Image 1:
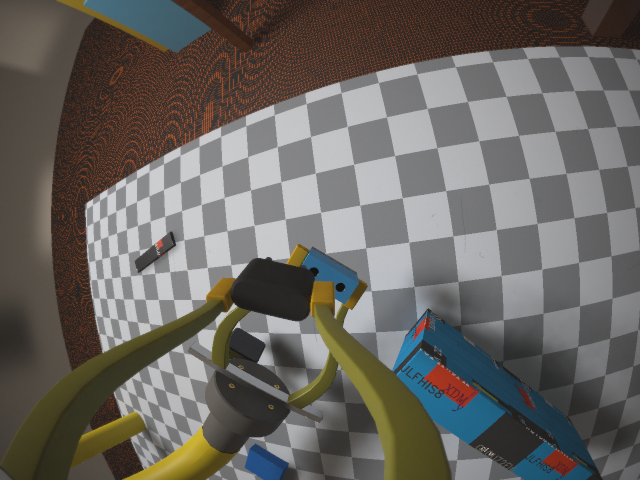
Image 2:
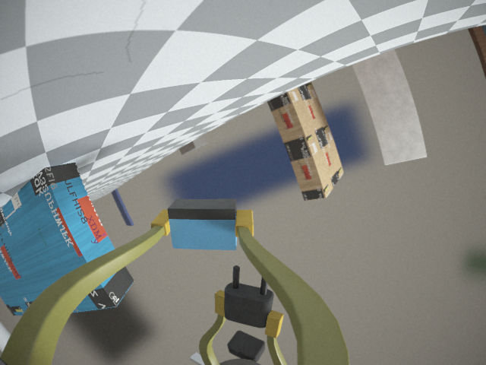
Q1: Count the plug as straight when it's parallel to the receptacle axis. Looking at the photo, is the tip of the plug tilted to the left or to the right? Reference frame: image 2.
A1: To the right.
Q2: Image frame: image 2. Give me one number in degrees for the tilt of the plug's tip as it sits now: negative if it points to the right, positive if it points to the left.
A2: -4°
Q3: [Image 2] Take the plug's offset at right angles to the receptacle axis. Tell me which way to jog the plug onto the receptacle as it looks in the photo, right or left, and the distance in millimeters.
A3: Left, 26.2 millimeters
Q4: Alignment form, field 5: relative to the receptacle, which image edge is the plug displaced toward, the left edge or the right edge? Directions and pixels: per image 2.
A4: Right edge
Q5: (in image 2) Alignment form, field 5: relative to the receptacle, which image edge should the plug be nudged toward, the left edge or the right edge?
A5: Left edge
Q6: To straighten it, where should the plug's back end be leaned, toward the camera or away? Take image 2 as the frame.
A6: It should be leaned away from the camera.
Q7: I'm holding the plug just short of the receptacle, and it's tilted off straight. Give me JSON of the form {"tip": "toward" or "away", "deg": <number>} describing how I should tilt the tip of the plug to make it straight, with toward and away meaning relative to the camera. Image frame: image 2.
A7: {"tip": "toward", "deg": 3}
